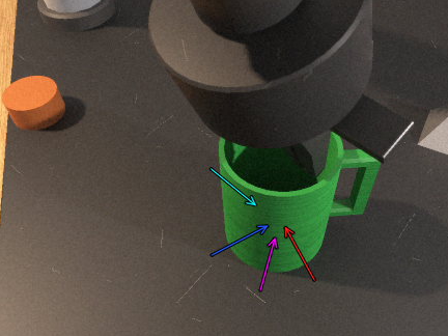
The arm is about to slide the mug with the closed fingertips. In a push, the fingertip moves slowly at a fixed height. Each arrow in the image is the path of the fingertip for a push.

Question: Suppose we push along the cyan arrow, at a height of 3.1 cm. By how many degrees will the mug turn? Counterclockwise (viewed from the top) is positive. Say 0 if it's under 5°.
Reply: 25
